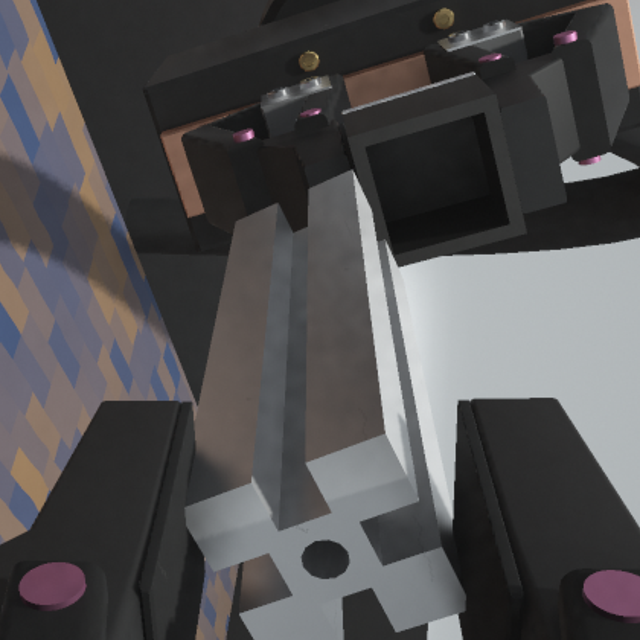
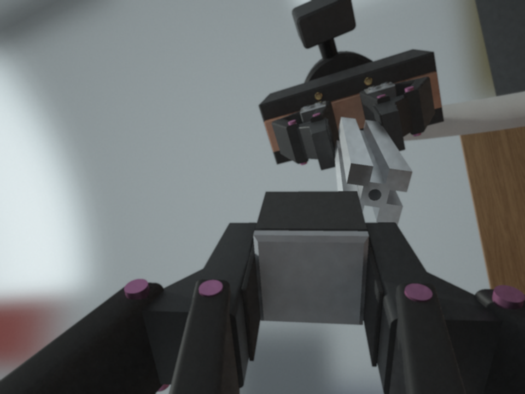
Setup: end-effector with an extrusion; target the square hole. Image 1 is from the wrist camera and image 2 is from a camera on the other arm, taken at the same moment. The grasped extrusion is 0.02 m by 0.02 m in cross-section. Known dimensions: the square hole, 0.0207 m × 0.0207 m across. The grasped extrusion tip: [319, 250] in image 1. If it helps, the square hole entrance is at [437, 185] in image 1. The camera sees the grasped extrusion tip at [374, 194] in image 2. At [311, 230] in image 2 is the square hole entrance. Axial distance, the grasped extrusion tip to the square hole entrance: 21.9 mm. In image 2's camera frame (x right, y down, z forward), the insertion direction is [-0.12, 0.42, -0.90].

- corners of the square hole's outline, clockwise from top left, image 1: [364, 147], [484, 112], [510, 224], [394, 255]
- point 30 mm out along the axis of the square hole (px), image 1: [463, 238]
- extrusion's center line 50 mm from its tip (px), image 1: [322, 404]
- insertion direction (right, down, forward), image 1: [0.10, -0.36, 0.93]
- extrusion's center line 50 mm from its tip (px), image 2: [361, 153]
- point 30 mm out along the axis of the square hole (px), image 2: [311, 189]
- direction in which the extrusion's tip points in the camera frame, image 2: [-0.15, 0.39, -0.91]
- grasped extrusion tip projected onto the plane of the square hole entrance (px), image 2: [386, 226]
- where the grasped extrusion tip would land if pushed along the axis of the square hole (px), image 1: [317, 211]

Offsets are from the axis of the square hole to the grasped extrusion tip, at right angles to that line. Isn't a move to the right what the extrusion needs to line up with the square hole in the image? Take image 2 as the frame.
No

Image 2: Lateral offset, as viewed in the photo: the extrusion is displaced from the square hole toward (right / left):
Right

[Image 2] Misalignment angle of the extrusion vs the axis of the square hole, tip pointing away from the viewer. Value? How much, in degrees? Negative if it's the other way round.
-2.4

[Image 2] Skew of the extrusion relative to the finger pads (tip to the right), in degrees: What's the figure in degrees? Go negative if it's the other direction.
0.0

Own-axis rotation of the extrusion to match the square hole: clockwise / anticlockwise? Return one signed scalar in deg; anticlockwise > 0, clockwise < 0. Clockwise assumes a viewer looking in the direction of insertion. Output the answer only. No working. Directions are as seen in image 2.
-8.9

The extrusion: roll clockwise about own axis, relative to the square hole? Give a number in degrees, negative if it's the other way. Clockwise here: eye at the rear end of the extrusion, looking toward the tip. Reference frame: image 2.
-8.9

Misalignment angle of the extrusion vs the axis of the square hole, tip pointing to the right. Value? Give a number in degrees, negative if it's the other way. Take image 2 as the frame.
-1.0

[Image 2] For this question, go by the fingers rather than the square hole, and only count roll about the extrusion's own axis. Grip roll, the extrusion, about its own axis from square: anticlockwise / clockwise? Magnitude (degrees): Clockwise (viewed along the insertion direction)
anticlockwise, 23.3°

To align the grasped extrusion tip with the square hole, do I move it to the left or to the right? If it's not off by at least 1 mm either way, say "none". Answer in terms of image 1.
right

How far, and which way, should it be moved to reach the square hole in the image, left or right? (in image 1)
21.4 mm right

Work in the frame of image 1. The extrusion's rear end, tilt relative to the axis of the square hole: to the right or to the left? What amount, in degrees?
left, 1.4°

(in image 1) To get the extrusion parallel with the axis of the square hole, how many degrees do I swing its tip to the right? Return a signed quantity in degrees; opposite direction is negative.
-1.4
